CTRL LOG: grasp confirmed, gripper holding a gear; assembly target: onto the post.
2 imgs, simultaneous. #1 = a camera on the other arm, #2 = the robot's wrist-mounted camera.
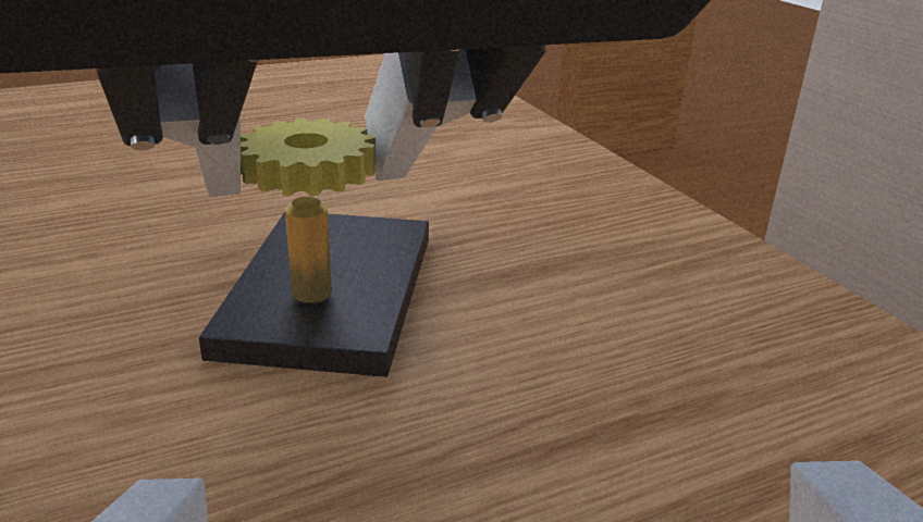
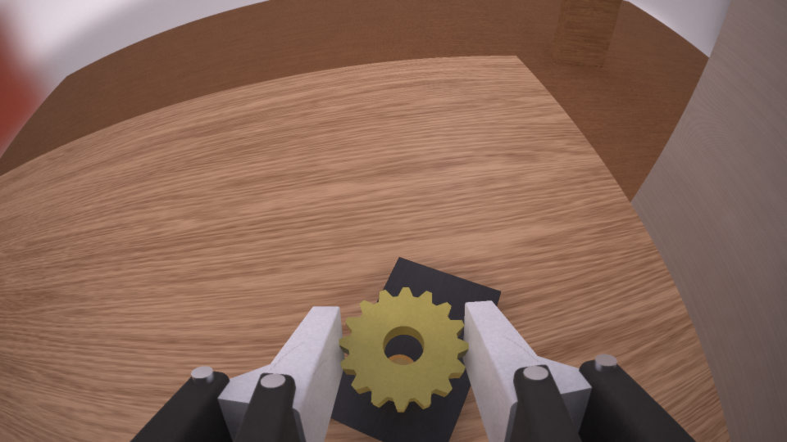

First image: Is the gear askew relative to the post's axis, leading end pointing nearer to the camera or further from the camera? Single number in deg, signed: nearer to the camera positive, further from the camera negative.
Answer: 0
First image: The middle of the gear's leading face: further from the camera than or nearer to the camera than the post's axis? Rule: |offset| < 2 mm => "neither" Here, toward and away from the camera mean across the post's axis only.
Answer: Further
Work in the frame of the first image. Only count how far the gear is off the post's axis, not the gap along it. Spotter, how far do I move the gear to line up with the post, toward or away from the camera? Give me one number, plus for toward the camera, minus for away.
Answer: +3.7 mm
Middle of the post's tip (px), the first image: [306, 202]
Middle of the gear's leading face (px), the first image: [308, 168]
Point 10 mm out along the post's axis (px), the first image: [303, 167]
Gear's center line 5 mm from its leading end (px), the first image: [306, 150]
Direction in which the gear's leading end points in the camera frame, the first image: [-0.03, 0.87, 0.49]
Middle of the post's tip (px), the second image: [399, 369]
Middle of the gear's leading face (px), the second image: [403, 352]
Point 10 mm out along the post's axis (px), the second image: [398, 362]
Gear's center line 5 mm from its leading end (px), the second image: [403, 347]
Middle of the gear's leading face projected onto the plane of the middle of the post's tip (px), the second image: [403, 359]
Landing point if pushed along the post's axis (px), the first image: [309, 196]
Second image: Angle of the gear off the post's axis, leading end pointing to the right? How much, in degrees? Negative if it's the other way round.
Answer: 0
